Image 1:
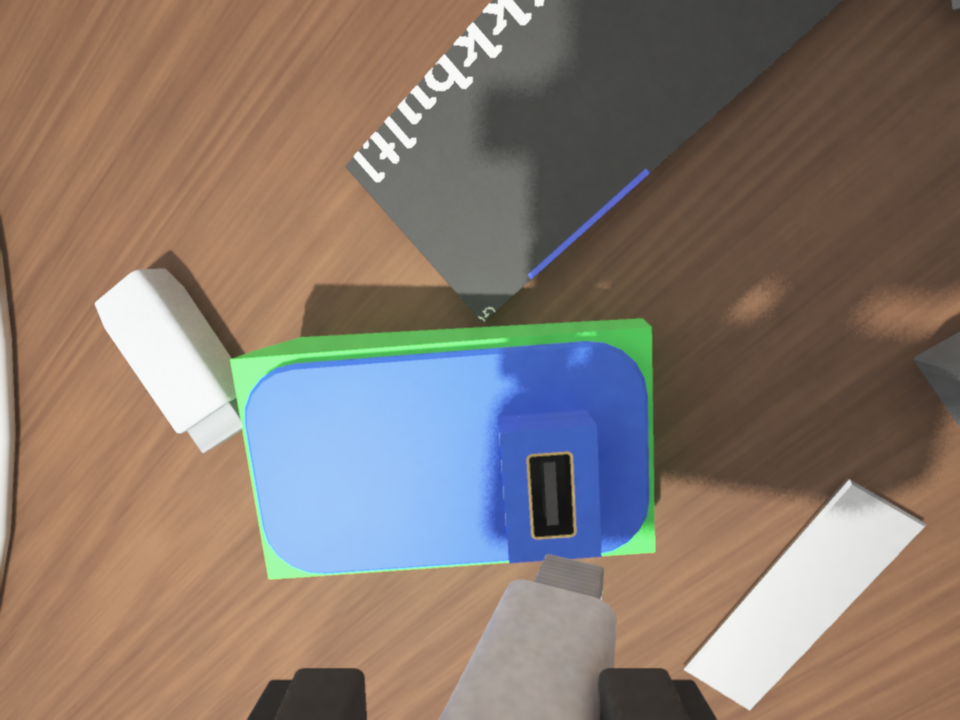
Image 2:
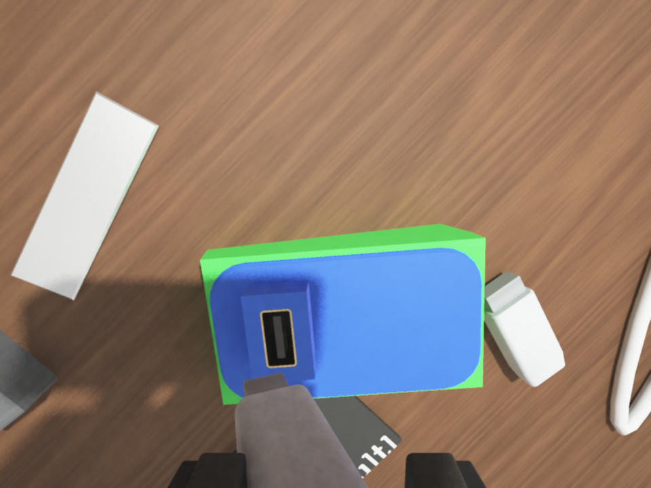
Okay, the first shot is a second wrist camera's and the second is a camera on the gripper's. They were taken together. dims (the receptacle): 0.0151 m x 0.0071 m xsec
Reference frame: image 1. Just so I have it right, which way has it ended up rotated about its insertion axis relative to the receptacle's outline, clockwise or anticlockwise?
Clockwise
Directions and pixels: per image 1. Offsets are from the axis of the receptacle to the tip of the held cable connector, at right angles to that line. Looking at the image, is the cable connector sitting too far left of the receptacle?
Yes
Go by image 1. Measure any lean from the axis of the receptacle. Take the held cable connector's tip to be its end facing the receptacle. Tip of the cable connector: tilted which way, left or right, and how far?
22.1° to the right
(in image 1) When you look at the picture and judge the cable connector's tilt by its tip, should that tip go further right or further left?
The tip should go further left.
